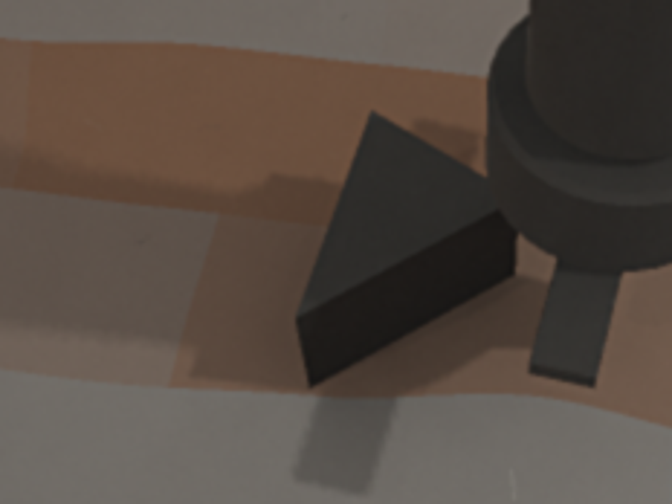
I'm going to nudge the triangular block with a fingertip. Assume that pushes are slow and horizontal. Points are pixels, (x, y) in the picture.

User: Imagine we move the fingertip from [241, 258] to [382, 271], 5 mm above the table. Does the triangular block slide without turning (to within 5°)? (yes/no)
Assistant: yes
